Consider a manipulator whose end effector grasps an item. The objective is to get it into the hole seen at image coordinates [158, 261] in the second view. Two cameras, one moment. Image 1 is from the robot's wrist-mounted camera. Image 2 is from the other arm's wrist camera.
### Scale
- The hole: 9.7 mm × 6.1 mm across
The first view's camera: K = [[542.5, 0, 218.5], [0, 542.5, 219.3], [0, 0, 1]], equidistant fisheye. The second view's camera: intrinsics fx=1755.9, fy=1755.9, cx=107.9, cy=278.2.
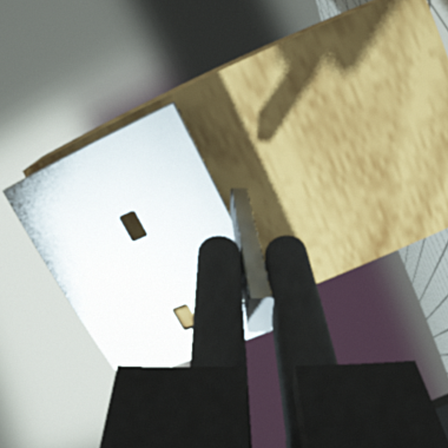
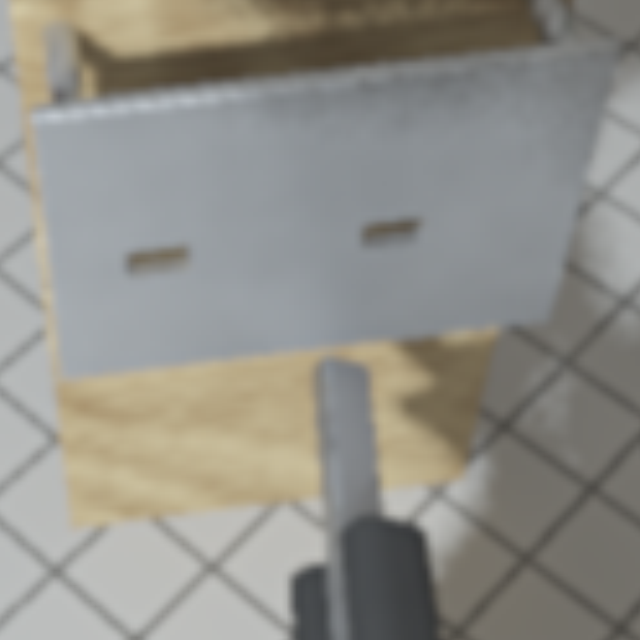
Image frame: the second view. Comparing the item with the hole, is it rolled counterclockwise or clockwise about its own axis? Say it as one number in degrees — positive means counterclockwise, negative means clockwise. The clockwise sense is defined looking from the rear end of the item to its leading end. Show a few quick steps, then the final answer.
Across its leading end, its midline runs from [317, 361] to [363, 372]
Matched to the hole, that would run from [314, 367] to [367, 366]
So it's rolled about 26° clockwise
Answer: -26

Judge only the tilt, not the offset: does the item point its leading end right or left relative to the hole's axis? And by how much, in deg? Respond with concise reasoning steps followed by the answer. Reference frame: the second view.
Leading end at [340, 367]
20 mm back along its center line: [349, 473]
If it were straight, that would be at [365, 469]
The difference has a component of 15.9 px left
At about 6.31 px/mm, that's 15.9 / 6.31 = 2.5 mm
Its rear end leans asin(2.5 / 20) = 7° that way, so its leading end points right
Answer: 7° right

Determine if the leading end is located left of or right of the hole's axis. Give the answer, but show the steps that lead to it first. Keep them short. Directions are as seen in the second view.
Leading end at [340, 367], hole at [158, 261]
Gap along the axis ≈ 0.7 mm
Pushed straight in, it lands at [339, 363]
Its miss has a component of 155.9 px right
Scale that way ≈ 6.32 px/mm
Offset = 155.9 / 6.32 = 24.7 mm
Answer: right

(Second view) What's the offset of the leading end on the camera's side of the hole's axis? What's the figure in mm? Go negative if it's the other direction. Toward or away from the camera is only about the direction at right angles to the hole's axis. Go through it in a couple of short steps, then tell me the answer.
The second view: leading end at [340, 367], hole at [158, 261]
The first view: leading end at [238, 201], hole at [185, 317]
Let g be the gap along the axis, d the offset away from the second view's camera, and s the offset to the right in the second view
s ≈ 24.7 mm
In the second view it looks 22.5 mm out along the axis: 0.79 g + 0.61 d - 0.04 s = 22.5
In the first view it looks -36.7 mm out along the axis: 0.53 g - 0.6 d - 0.6 s = -36.7
Solving: g = 0.9 mm, d = 37.3 mm
Answer: -37.3
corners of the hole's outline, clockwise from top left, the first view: [170, 308], [186, 302], [200, 325], [184, 331]
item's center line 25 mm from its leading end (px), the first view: [246, 241]
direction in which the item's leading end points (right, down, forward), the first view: [-0.05, -0.44, 0.90]
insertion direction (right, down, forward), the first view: [0.05, -0.36, 0.93]
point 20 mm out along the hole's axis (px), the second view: [177, 369]
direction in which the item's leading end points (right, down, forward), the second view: [0.00, -0.82, 0.57]
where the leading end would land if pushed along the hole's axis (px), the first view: [238, 200]

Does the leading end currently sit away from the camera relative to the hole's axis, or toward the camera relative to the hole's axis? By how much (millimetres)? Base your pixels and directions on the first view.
43.2 mm toward

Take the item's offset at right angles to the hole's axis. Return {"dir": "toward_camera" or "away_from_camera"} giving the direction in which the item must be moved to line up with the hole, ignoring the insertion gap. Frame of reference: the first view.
{"dir": "away_from_camera"}

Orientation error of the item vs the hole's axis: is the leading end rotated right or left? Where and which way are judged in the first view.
left

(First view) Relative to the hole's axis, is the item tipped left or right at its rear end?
right
